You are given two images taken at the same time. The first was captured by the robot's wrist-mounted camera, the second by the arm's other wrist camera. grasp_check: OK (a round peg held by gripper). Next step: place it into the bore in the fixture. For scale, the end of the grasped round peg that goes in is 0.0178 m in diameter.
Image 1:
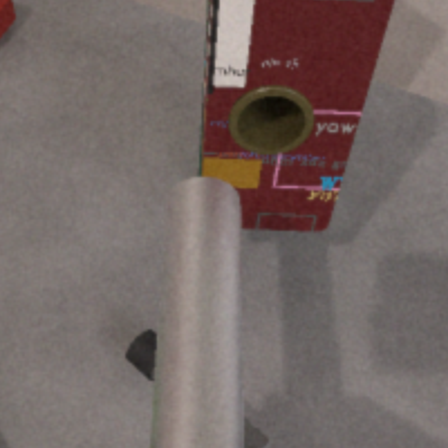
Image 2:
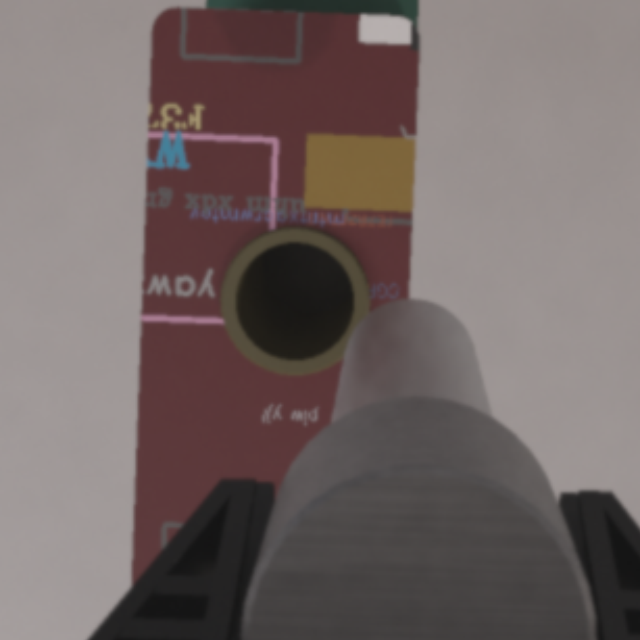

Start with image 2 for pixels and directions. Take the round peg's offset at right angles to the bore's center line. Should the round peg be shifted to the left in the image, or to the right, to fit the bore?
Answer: It should be shifted to the left.

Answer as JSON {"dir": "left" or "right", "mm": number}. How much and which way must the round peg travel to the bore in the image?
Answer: {"dir": "left", "mm": 17.9}

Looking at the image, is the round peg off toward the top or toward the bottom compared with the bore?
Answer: It's off toward the bottom of the image.

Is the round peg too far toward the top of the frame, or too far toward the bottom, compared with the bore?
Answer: Too far toward the bottom
